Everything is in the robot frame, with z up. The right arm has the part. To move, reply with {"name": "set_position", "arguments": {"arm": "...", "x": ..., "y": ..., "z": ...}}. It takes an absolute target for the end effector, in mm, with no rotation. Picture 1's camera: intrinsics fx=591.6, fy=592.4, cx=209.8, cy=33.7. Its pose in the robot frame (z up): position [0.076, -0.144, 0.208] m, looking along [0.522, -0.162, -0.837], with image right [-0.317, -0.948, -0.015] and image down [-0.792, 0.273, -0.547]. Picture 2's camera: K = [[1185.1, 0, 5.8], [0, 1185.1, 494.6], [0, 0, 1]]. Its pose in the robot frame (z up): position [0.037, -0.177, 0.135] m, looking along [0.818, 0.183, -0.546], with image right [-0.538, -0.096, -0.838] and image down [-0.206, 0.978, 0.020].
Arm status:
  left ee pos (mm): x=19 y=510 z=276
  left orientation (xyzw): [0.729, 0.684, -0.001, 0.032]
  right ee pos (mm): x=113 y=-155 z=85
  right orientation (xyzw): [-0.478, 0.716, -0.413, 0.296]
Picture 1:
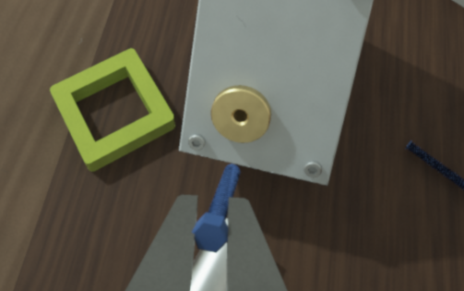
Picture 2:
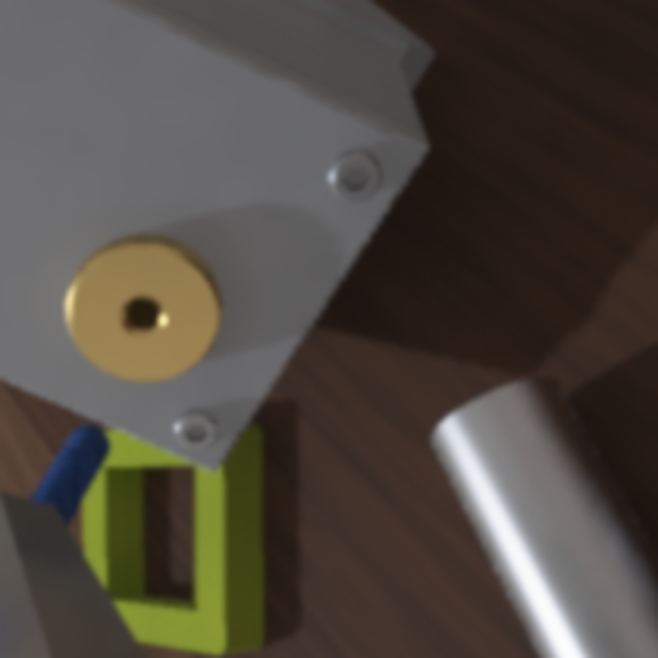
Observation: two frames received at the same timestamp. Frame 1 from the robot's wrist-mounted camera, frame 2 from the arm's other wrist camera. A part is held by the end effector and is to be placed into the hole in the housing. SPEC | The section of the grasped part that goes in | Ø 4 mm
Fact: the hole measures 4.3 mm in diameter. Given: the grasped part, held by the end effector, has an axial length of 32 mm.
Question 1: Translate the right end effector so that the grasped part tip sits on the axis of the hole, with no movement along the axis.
{"name": "set_position", "arguments": {"arm": "right", "x": 113, "y": -151, "z": 82}}

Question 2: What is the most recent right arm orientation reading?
[-0.478, 0.716, -0.413, 0.296]

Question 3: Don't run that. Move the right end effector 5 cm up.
{"name": "set_position", "arguments": {"arm": "right", "x": 113, "y": -155, "z": 135}}
